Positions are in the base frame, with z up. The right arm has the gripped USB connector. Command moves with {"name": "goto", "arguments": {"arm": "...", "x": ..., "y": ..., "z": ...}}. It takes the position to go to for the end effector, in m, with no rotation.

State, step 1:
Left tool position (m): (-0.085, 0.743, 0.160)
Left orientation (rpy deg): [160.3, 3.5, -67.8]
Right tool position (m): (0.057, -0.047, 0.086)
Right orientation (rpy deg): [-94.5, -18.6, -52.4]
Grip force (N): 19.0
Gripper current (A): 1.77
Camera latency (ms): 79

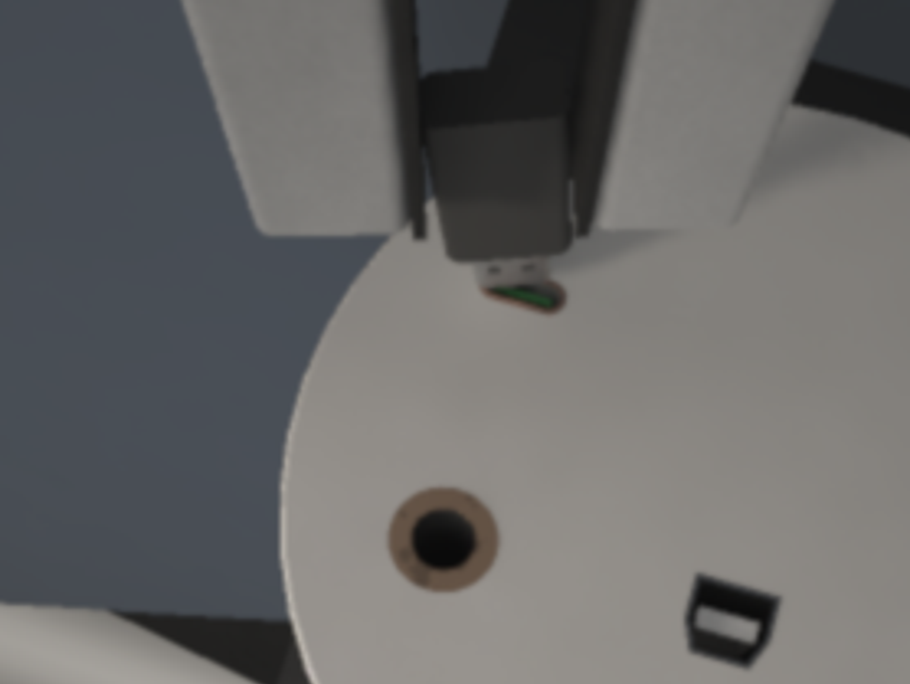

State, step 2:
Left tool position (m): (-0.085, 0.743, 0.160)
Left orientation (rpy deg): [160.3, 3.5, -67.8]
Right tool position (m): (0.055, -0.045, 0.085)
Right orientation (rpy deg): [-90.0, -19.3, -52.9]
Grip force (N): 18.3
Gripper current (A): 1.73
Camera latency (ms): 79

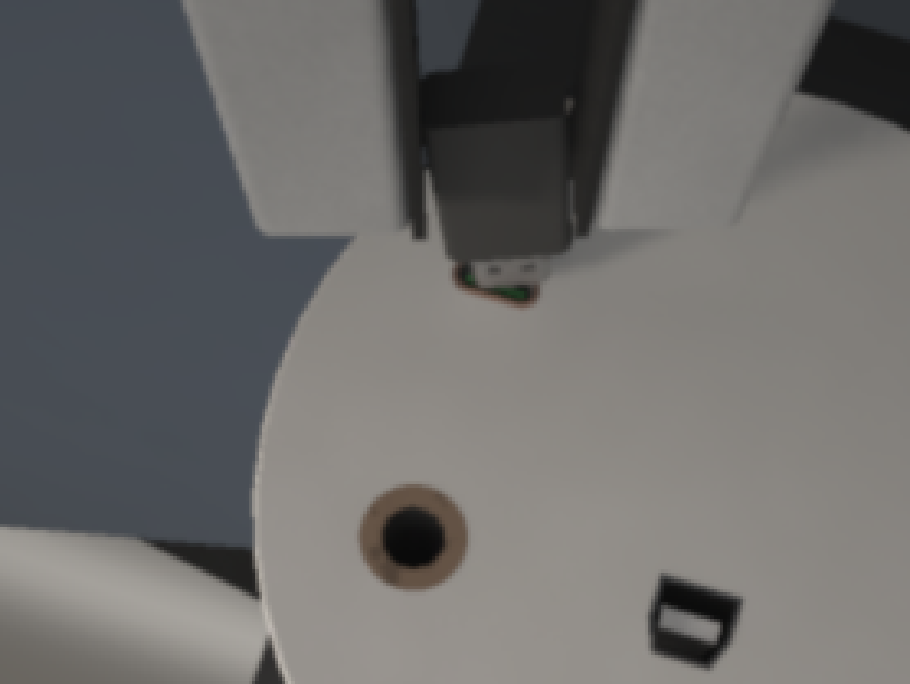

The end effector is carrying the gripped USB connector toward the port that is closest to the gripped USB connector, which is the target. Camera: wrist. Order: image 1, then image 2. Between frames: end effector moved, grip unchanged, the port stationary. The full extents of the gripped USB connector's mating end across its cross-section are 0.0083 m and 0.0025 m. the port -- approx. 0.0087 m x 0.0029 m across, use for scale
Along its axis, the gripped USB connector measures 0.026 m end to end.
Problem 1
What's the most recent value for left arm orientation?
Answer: [160.3, 3.5, -67.8]
